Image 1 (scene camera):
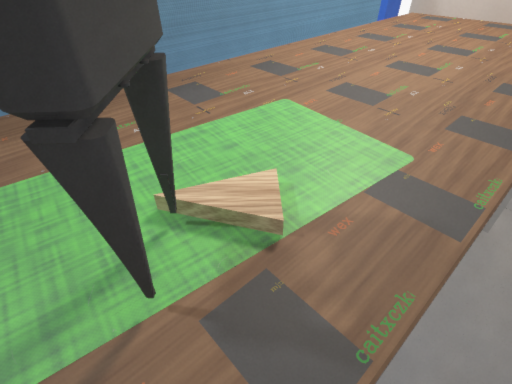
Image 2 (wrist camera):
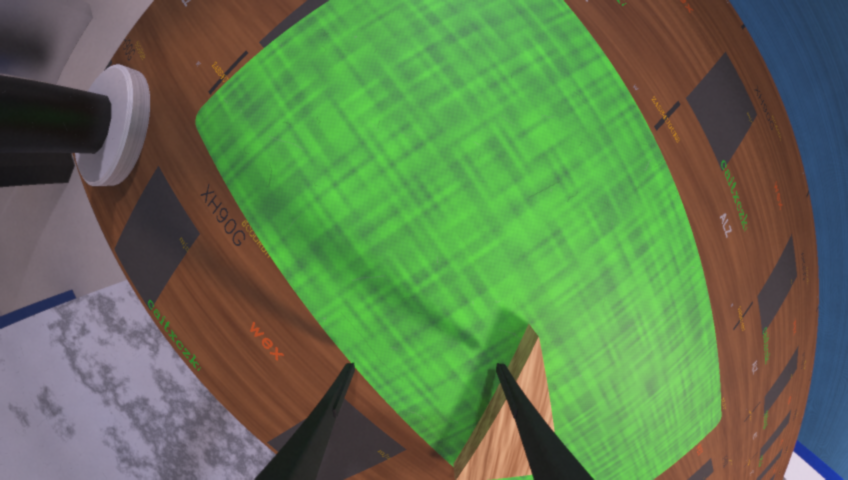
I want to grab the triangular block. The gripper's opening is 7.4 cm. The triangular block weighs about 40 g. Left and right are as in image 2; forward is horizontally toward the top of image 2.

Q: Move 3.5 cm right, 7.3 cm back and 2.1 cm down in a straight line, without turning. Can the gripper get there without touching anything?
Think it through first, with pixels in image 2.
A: Path of the gripper's tip: [425, 368] to [476, 437]
Height above the table: 1.2 cm to -0.9 cm
After 1.0 cm, a finger hits the triangular block at [512, 389].
Answer: No
